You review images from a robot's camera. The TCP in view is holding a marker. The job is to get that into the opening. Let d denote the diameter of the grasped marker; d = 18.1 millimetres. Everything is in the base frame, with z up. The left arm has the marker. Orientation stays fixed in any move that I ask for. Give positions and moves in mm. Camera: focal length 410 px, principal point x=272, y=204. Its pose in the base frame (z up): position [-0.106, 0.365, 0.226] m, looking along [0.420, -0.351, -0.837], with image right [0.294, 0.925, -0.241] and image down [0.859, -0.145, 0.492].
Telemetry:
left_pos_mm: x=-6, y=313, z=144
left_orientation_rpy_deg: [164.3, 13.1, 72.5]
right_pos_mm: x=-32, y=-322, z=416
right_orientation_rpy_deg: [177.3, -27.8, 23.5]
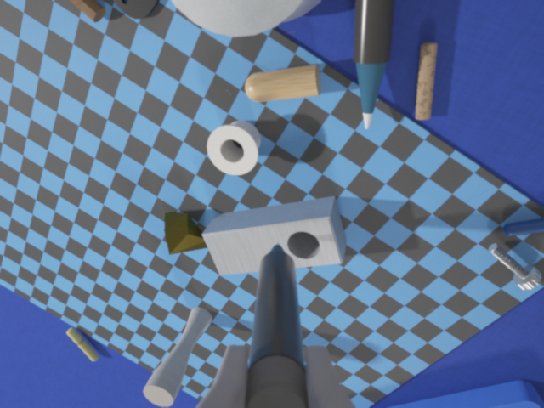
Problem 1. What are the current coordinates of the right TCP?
x=-32, y=-322, z=416
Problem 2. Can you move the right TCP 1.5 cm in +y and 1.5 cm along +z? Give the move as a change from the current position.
x=0, y=15, z=15
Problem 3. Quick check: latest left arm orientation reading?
[164.3, 13.1, 72.5]
